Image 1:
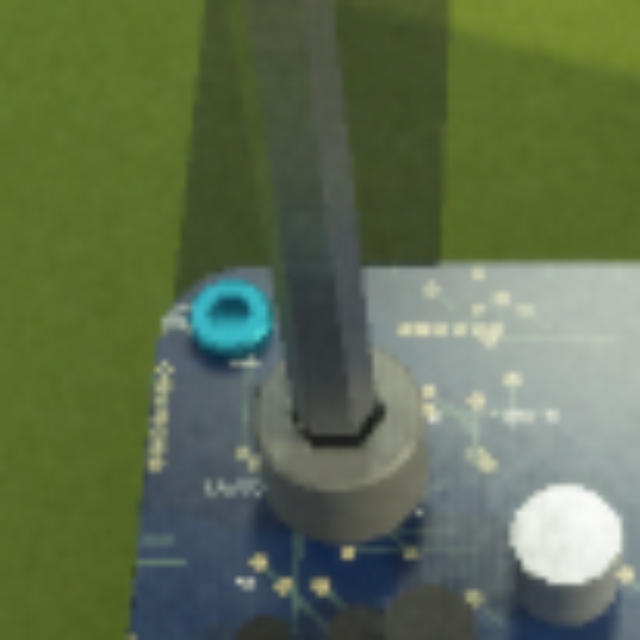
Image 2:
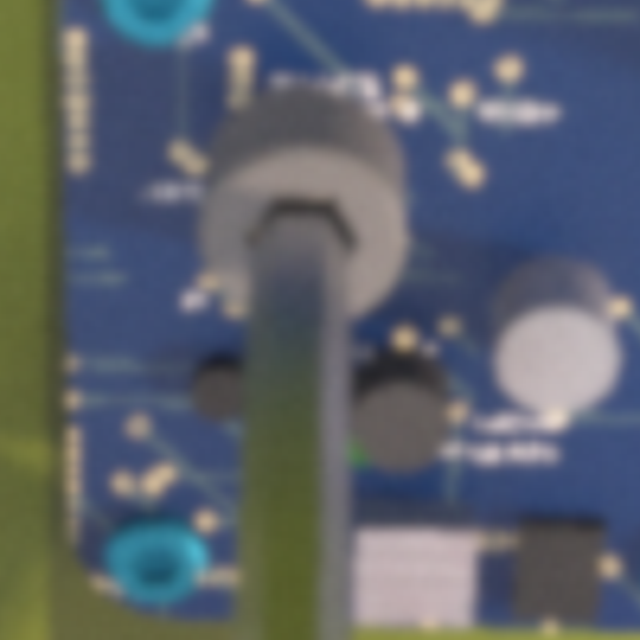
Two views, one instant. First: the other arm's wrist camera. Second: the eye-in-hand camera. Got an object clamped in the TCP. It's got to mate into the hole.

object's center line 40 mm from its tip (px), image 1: (284, 37)
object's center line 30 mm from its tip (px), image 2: (293, 543)
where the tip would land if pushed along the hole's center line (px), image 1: (335, 414)
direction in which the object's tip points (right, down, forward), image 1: [0.04, 0.57, 0.82]
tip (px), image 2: (300, 253)
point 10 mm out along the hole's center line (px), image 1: (326, 333)
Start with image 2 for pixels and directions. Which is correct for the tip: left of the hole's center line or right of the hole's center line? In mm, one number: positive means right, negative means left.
-0.1
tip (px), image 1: (334, 406)
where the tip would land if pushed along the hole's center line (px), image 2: (300, 245)
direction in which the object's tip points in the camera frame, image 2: [-0.01, -0.65, 0.76]
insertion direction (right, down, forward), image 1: [0.04, 0.57, 0.82]
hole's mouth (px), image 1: (337, 411)
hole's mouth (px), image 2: (302, 241)
